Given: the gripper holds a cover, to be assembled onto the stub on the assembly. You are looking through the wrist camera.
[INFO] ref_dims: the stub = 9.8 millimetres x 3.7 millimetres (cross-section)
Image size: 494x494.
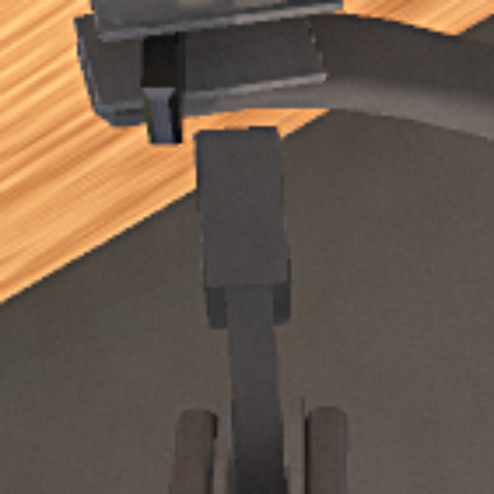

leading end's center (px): [237, 156]
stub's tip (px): [162, 123]
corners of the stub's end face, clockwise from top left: [150, 99], [167, 99], [173, 145], [156, 145]
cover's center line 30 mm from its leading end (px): [258, 437]
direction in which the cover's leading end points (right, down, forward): [-0.08, -0.97, 0.22]
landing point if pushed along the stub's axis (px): [237, 122]
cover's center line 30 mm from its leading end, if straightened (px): [234, 417]
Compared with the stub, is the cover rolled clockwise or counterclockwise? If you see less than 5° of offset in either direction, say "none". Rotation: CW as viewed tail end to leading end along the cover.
none
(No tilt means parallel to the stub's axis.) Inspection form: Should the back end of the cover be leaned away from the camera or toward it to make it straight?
The back end should be leaned 12° toward the camera.
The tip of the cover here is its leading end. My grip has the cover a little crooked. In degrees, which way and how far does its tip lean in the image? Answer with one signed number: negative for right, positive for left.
5°
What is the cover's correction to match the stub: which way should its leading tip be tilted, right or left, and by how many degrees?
Right, 5 degrees
